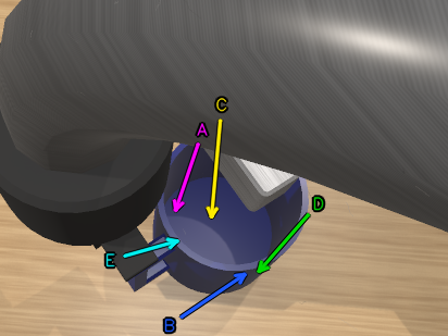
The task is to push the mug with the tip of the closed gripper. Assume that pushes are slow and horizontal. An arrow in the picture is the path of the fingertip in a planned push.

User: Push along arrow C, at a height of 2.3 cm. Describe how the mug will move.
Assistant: It slides along with almost no turn.
